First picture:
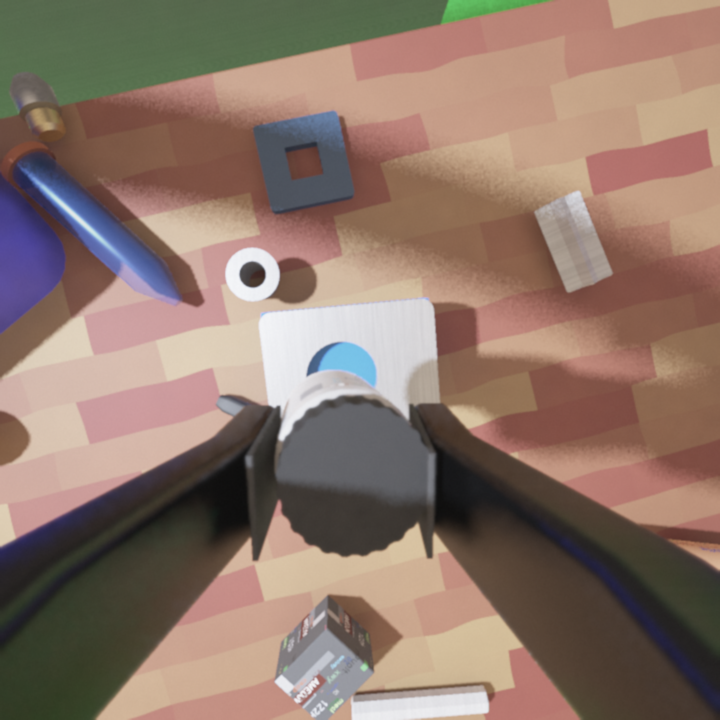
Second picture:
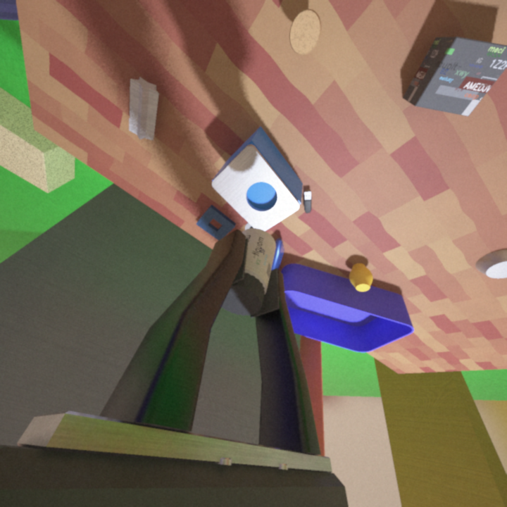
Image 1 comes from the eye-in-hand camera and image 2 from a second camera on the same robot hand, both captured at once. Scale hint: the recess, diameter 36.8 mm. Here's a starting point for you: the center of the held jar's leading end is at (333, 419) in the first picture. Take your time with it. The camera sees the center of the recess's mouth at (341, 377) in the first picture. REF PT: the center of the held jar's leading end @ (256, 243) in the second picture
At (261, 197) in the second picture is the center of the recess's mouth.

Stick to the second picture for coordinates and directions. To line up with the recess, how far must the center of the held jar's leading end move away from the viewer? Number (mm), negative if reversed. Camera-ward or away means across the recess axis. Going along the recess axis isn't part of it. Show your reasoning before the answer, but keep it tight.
Leading end at (256, 243), recess at (261, 197)
Gap along the axis ≈ 79.1 mm
Pushed straight in, it lands at (264, 200)
Its miss has a component of 2.6 px away from the viewer
Scale that way ≈ 0.8 px/mm
Offset = 2.6 / 0.8 = 3.2 mm
Final answer: -3.2
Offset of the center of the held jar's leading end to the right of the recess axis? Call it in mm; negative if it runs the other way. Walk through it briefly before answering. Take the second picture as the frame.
Leading end at (256, 243), recess at (261, 197)
Gap along the axis ≈ 79.1 mm
Pushed straight in, it lands at (264, 200)
Its miss has a component of 3.9 px to the right
Scale that way ≈ 0.86 px/mm
Offset = 3.9 / 0.86 = 4.5 mm
Final answer: 4.5
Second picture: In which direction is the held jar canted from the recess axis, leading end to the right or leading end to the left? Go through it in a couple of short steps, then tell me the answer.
Leading end at (256, 243)
50 mm back along its center line: (242, 286)
If it were straight, that would be at (248, 287)
The difference has a component of 6.1 px to the left
At about 1.42 px/mm, that's 6.1 / 1.42 = 4.3 mm
Its back end leans asin(4.3 / 50) = 5° that way, so its leading end points to the right
Final answer: right
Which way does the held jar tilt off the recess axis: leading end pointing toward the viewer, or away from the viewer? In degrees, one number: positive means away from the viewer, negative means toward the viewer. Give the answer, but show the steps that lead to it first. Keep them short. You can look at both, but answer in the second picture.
Leading end at (256, 243)
50 mm back along its center line: (242, 286)
If it were straight, that would be at (248, 287)
The difference has a component of 0.1 px toward the viewer
At about 0.87 px/mm, that's 0.1 / 0.87 = 0.1 mm
Its back end leans asin(0.1 / 50) = 0° that way
Final answer: 0
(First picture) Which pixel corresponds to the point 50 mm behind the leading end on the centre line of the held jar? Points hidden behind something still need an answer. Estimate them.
(349, 462)
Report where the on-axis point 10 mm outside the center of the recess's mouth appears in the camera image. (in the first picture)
(342, 380)
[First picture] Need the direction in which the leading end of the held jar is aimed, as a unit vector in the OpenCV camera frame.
[-0.13, -0.08, 0.99]
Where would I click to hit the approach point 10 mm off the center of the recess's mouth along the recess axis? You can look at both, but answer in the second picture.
(260, 201)
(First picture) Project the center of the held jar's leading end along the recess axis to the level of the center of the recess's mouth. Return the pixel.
(331, 378)
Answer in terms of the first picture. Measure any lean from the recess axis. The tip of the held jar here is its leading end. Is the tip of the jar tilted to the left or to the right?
The tip is tilted to the left.
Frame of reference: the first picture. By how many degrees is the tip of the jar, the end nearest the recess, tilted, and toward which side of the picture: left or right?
4° to the left
